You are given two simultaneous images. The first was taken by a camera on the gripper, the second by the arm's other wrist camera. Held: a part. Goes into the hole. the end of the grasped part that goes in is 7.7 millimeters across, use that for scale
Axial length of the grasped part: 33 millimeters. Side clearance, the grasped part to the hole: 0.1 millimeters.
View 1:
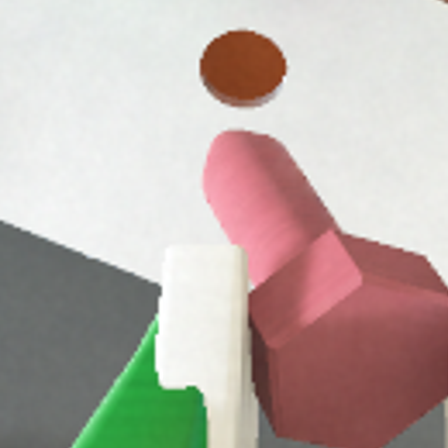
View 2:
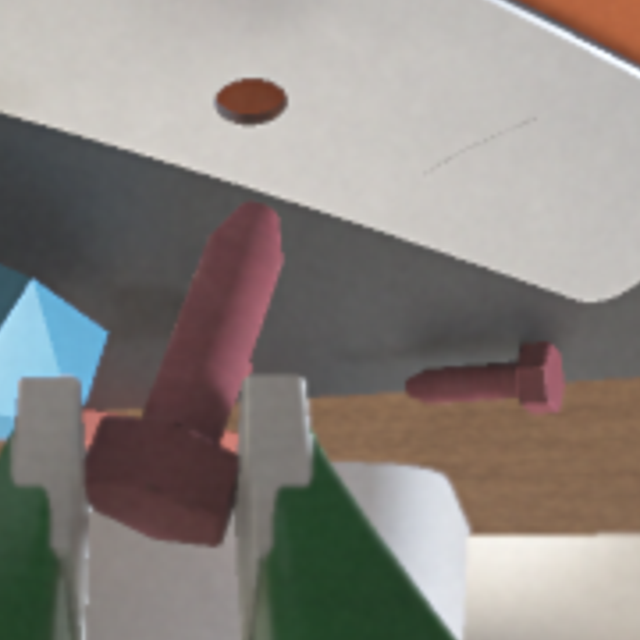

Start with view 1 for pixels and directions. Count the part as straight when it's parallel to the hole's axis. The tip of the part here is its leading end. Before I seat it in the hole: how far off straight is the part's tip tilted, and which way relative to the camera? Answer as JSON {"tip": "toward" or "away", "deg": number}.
{"tip": "away", "deg": 6}
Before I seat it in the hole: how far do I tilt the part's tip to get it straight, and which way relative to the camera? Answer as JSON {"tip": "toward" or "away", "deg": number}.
{"tip": "toward", "deg": 6}
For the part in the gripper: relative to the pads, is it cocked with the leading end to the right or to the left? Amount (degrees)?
Left, 19 degrees
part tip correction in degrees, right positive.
18
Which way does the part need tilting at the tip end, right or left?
Right
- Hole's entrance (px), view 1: (243, 69)
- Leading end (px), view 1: (232, 151)
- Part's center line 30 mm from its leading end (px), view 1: (352, 345)
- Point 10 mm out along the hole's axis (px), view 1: (237, 124)
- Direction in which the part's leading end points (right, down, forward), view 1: [-0.32, -0.52, 0.79]
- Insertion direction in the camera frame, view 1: [0.00, -0.59, 0.81]
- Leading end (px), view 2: (258, 214)
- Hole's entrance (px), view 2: (251, 102)
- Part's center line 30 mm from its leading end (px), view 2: (161, 483)
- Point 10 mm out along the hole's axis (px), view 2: (255, 176)
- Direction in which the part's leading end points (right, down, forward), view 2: [0.32, -0.88, 0.36]
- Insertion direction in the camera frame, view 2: [0.00, -0.91, 0.42]
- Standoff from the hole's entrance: 14.6 mm
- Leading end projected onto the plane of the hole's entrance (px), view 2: (251, 102)
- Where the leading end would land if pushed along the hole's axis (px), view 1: (242, 69)
